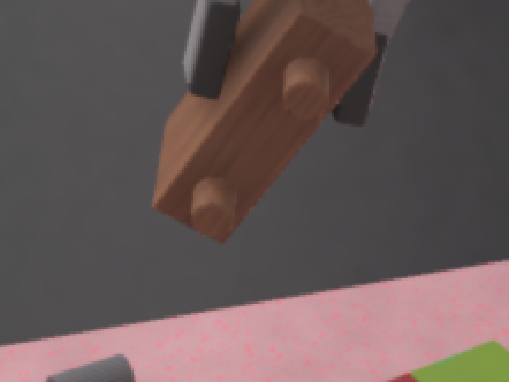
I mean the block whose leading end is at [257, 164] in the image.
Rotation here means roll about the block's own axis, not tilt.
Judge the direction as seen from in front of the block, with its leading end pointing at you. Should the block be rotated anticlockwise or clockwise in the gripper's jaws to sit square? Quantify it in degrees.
anticlockwise, 18°
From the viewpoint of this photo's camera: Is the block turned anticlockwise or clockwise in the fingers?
clockwise
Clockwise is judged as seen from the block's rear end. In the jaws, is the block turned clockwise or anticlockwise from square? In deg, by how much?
anticlockwise, 18°
